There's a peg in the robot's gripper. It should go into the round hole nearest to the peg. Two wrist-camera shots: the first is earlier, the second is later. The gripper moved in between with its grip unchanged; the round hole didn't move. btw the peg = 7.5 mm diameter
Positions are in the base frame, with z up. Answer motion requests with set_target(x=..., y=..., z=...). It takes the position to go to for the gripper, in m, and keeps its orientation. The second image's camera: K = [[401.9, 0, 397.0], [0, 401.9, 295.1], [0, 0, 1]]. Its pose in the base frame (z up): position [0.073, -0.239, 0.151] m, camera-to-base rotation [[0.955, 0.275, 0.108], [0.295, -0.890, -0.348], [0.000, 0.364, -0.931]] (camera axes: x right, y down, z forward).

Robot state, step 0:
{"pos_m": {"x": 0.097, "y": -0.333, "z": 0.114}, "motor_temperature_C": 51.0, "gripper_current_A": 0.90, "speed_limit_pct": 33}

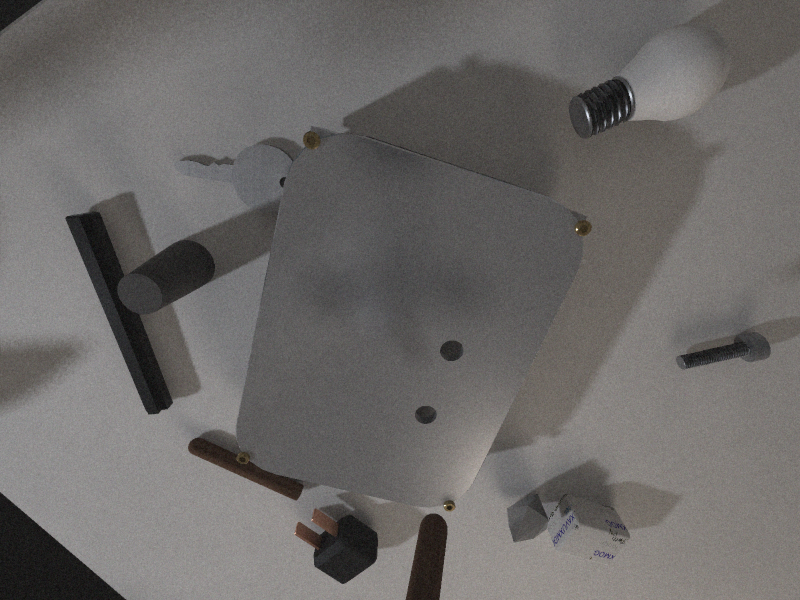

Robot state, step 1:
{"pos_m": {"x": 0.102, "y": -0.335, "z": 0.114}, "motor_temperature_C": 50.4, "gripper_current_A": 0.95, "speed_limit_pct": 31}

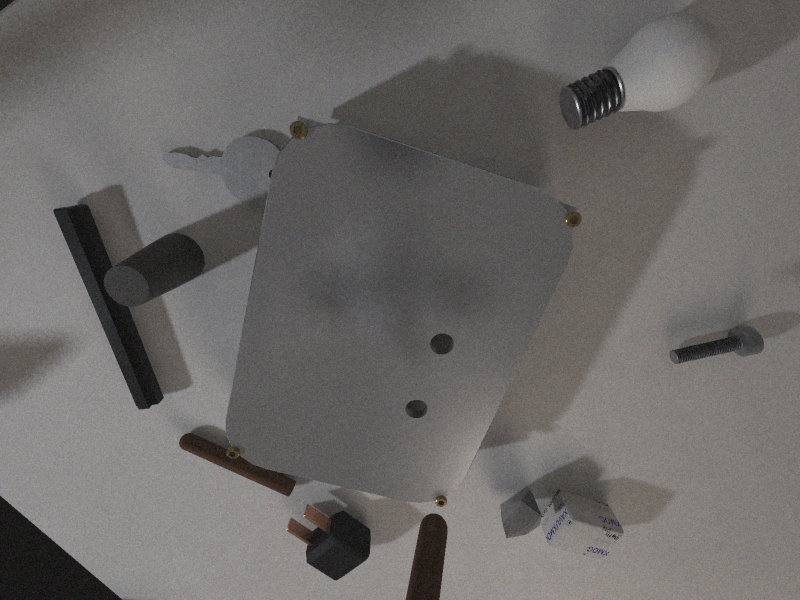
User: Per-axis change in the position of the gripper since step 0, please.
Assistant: {"x": 0.005, "y": -0.002, "z": 0.000}
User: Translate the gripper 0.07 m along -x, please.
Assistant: set_target(x=0.032, y=-0.335, z=0.114)
